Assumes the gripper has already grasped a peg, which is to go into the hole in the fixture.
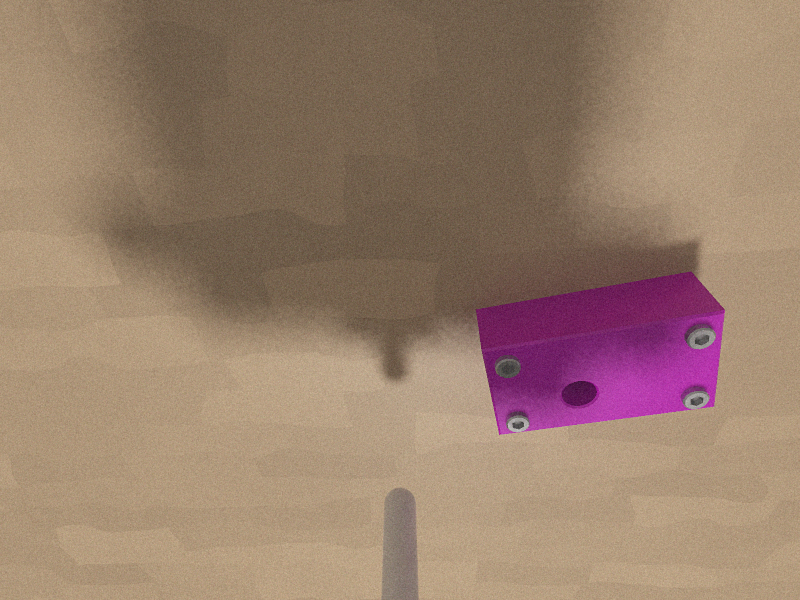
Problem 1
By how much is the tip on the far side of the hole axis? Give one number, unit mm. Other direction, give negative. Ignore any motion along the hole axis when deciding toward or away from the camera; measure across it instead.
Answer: +17.4

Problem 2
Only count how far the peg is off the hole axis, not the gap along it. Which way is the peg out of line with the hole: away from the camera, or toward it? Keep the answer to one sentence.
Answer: It is out of line away from the camera.

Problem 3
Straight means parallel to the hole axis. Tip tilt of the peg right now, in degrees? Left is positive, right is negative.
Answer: +2°

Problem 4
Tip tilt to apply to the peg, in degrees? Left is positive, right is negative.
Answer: -2°

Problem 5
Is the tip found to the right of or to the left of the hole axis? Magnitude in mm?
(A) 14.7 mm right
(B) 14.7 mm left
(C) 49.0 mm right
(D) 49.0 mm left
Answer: D

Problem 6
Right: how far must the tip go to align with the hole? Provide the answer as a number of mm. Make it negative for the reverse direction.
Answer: +49.0

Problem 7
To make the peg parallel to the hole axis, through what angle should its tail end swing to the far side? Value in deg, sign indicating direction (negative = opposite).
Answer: -3
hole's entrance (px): (579, 395)
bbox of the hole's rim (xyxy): [562, 382, 597, 407]
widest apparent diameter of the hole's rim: 35 px
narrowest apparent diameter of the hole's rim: 24 px
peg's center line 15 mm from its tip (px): (399, 545)
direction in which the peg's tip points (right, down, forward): [0.00, -0.59, 0.81]
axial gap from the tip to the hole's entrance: 11.5 mm
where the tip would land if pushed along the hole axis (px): (402, 455)
